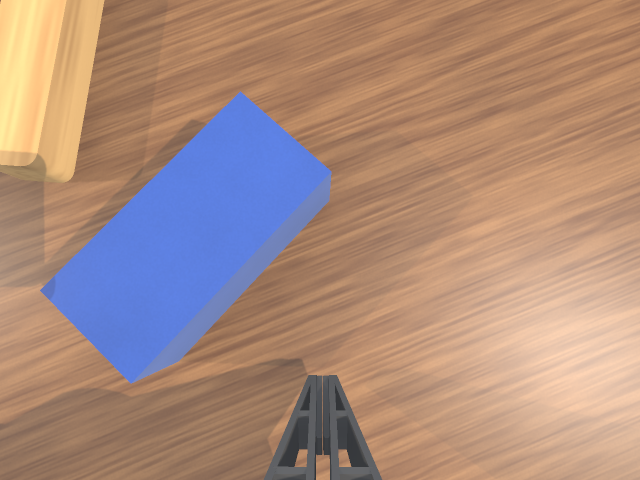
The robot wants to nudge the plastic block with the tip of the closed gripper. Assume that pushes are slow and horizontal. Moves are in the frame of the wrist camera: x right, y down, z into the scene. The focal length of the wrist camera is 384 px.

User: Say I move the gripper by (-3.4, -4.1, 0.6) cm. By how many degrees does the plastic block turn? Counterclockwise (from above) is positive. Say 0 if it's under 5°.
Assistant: 0

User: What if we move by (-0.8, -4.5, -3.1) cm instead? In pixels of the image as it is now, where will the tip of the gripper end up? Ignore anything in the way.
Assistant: (288, 245)

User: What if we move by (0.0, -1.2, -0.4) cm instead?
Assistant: (322, 350)
